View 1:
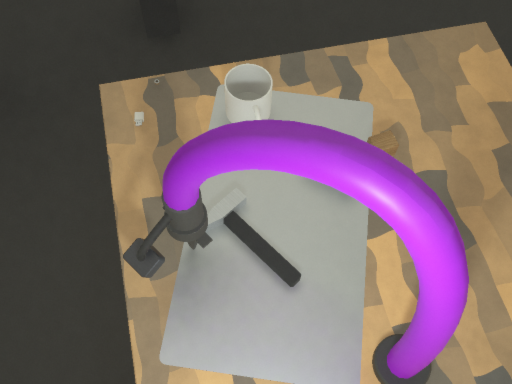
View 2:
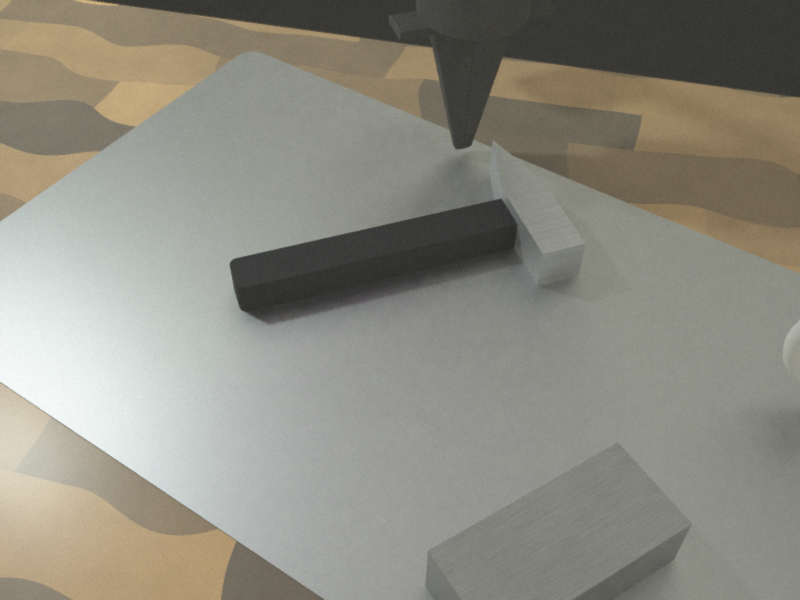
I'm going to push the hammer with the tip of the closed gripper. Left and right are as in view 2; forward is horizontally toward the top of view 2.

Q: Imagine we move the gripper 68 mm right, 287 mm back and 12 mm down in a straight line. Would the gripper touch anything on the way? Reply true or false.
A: true
